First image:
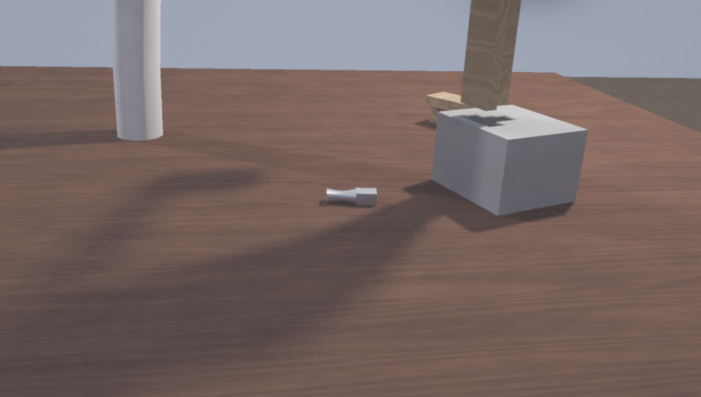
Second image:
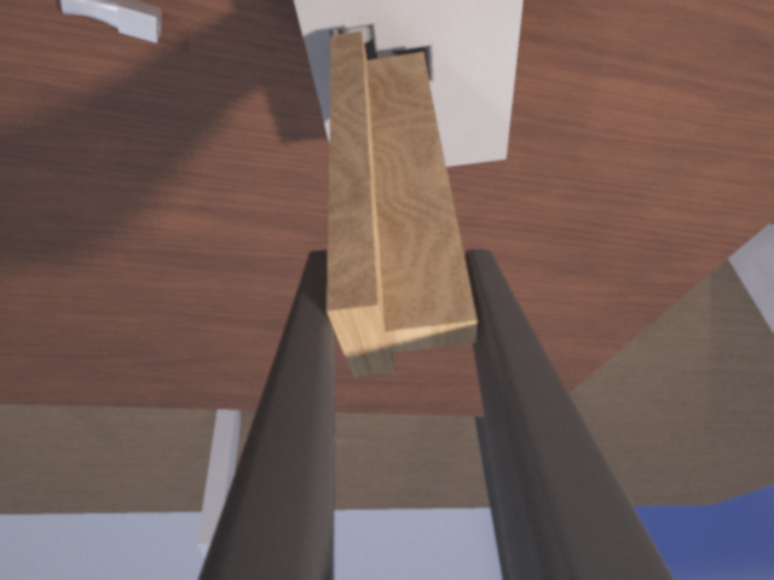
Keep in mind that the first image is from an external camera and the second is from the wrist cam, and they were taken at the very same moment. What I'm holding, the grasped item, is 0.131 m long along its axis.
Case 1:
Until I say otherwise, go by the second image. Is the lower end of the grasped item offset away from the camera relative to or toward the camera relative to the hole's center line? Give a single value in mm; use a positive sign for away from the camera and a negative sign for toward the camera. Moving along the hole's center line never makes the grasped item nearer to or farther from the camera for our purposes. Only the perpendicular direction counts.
-6.7
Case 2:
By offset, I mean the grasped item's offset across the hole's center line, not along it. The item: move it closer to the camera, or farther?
Farther
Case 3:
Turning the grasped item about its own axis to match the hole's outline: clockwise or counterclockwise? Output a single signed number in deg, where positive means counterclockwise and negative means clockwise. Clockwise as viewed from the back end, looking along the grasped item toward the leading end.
-1
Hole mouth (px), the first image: [492, 119]
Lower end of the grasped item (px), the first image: [488, 105]
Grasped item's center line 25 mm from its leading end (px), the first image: [491, 77]
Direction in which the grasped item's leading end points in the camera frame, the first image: [-0.04, 0.93, 0.36]
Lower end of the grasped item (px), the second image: [382, 71]
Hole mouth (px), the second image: [385, 71]
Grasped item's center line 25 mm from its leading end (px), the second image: [385, 106]
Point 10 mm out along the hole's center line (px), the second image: [386, 83]
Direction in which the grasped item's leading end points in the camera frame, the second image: [-0.06, -0.81, 0.59]
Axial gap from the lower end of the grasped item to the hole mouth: 11.5 mm
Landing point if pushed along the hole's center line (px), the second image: [380, 57]
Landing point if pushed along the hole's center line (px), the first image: [486, 117]
